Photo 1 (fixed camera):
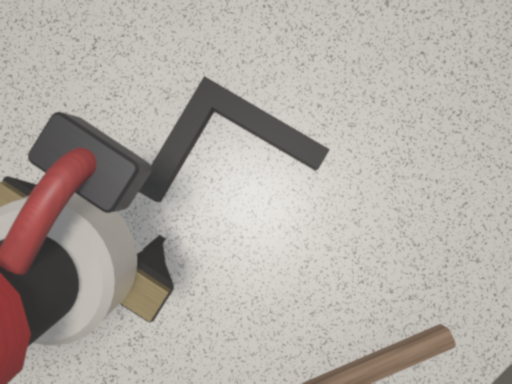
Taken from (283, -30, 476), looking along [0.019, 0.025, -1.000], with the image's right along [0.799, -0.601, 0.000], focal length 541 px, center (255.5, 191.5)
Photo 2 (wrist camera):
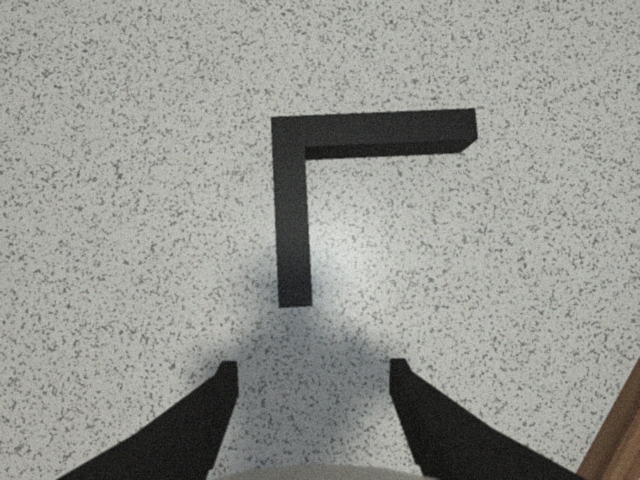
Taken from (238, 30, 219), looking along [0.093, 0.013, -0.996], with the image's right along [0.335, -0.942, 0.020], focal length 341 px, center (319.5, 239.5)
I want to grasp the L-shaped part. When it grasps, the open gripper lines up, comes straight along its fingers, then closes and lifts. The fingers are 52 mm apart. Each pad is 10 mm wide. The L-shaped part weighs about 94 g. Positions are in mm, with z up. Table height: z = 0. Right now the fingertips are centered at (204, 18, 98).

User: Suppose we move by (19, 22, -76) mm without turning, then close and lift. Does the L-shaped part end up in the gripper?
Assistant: Yes
